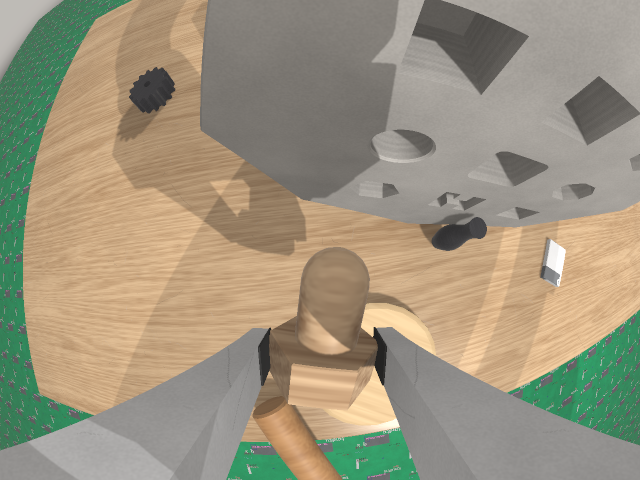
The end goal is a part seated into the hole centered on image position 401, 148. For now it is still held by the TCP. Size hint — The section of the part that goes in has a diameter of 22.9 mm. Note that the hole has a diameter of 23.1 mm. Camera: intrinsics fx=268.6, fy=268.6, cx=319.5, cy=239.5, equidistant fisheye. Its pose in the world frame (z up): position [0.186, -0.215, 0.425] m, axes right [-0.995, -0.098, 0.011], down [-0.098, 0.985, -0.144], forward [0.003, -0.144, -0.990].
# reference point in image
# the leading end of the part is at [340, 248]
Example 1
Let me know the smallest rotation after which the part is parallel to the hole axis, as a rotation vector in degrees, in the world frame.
[21, 0, 2]
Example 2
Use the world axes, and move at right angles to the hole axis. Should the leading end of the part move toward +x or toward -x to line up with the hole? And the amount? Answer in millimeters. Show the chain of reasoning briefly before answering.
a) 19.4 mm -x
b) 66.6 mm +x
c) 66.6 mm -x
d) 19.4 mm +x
Move to the right ≈ 19.3 mm, along [-0.98, 0.00, 0.19]
Move further from the camera ≈ 2.6 mm, along [-0.19, 0.00, -0.98]
x: 19.3 × -0.98 + 2.6 × -0.19 = -19.4 mm
So: a
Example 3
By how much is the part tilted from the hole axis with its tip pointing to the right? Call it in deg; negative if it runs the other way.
6
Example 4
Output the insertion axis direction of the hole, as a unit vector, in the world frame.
[0.00, -1.00, 0.00]
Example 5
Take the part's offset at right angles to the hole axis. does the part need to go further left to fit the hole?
no
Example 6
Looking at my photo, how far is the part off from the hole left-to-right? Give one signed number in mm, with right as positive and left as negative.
-19.3 mm
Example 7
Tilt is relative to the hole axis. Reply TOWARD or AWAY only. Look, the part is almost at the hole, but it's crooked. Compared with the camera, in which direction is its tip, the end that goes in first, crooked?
TOWARD
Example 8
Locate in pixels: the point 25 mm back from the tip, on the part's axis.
[329, 317]
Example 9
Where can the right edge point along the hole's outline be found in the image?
[432, 150]
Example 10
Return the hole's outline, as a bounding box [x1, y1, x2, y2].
[370, 131, 433, 161]
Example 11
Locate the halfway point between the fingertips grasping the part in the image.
[322, 345]
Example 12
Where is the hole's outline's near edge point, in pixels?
[405, 131]
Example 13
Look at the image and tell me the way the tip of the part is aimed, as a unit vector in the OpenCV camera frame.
[0.13, -0.97, -0.22]
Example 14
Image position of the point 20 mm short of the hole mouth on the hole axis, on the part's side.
[401, 199]
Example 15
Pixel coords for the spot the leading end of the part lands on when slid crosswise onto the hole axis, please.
[399, 254]
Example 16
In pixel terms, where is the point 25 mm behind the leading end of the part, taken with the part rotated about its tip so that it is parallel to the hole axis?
[333, 326]
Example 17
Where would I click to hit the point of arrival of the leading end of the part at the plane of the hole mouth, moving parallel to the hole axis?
[348, 142]
